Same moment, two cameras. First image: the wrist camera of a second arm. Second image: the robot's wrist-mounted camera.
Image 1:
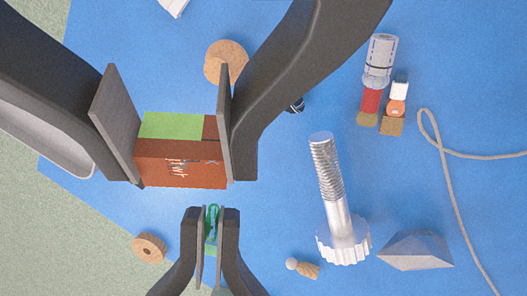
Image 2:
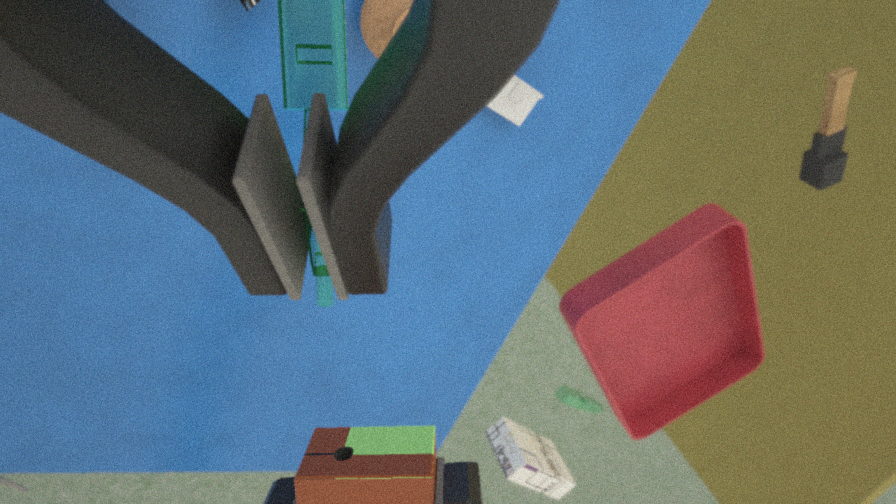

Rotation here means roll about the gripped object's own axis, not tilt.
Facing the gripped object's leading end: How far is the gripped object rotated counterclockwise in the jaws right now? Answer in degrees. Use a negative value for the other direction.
-12
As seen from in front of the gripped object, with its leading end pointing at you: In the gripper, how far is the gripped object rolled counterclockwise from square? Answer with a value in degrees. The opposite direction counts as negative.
-12
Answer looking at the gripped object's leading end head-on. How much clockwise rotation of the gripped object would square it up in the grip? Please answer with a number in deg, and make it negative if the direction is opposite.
-12
